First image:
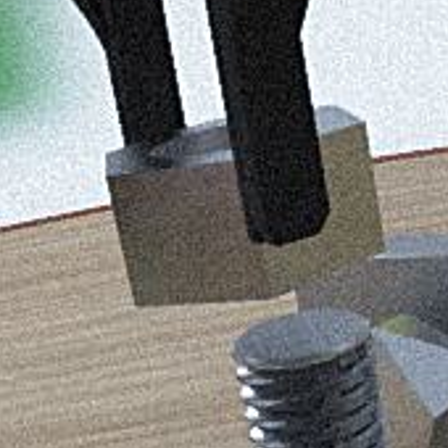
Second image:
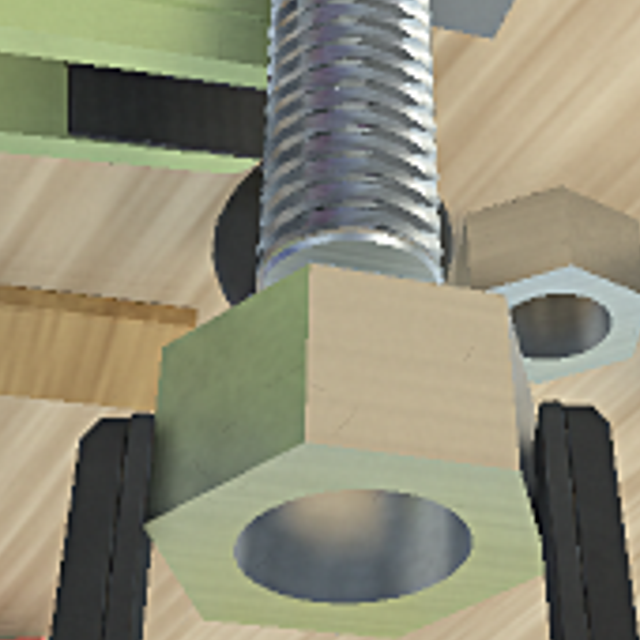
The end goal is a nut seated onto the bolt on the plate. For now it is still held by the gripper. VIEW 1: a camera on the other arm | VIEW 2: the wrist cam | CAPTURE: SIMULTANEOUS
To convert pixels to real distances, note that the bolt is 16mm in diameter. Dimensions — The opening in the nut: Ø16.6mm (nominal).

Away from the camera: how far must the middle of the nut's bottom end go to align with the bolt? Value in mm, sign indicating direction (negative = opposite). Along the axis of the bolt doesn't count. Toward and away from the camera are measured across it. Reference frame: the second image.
4
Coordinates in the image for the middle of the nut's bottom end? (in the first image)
(252, 261)
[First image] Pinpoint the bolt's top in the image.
(299, 333)
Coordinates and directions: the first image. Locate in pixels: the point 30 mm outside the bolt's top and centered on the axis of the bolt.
(250, 62)
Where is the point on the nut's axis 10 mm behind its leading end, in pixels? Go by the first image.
(234, 170)
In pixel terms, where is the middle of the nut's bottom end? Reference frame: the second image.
(354, 371)
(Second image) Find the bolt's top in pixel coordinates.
(349, 293)
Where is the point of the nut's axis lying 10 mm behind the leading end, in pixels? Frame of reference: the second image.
(354, 498)
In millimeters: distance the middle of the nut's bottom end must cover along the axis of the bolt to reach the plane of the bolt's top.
9 mm
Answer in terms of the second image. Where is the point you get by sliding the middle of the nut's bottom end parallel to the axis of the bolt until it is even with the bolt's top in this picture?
(354, 266)
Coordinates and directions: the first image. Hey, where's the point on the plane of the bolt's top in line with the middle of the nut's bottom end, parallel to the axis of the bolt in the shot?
(268, 342)
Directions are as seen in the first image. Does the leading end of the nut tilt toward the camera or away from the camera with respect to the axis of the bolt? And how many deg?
0°
